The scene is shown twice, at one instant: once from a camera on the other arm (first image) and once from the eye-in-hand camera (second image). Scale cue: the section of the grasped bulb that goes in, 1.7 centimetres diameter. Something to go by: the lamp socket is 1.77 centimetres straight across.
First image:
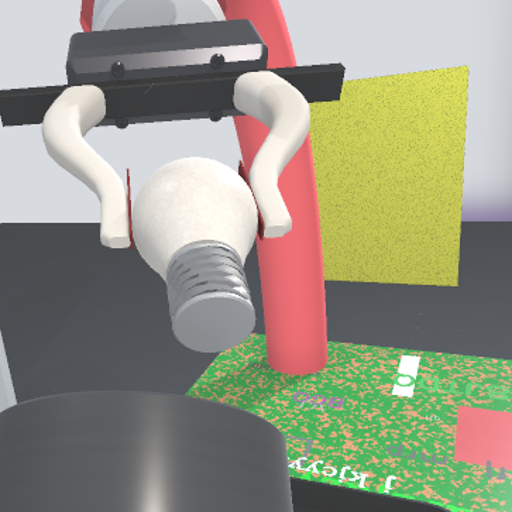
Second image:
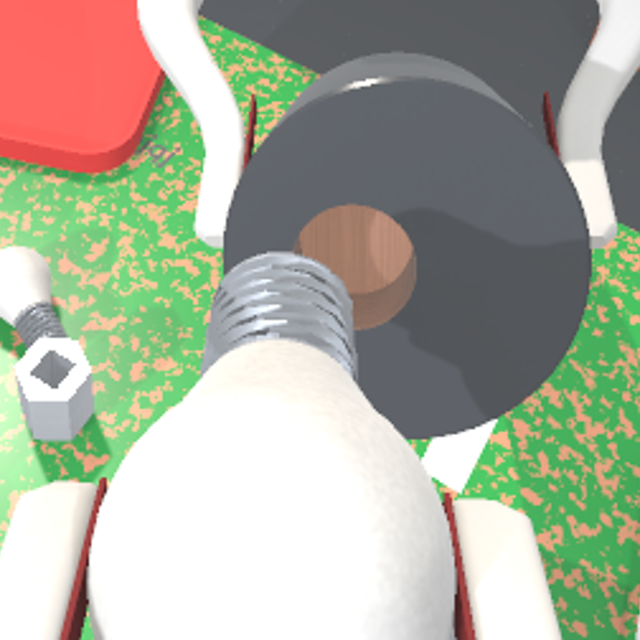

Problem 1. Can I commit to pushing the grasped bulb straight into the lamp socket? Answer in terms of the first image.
No. Tilt the grasped bulb's back end 6 degrees to the right and 17 degrees toward the viewer, pivoting on its leading end. Shift the grasped bulb 7.8 mm to the left and 0.6 mm away from the viewer. Then push it straight in.
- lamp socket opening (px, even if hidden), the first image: (174, 446)
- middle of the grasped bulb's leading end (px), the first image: (214, 326)
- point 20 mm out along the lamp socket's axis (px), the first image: (174, 343)
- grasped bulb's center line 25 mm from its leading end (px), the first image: (199, 248)
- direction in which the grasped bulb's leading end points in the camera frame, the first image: [0.02, 0.65, -0.76]
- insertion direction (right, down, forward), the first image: [-0.05, 0.85, -0.53]
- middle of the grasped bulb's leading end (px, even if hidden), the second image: (281, 309)
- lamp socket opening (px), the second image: (353, 267)
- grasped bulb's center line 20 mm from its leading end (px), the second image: (277, 430)
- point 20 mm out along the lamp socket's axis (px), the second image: (348, 313)
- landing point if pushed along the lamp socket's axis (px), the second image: (298, 257)
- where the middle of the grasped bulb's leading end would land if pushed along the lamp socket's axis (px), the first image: (219, 445)
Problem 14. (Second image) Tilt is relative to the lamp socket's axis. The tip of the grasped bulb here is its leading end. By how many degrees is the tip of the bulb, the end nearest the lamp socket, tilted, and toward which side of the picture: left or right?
7° to the left
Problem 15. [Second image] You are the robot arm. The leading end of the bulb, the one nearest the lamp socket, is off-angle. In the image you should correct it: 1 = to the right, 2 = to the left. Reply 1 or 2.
1
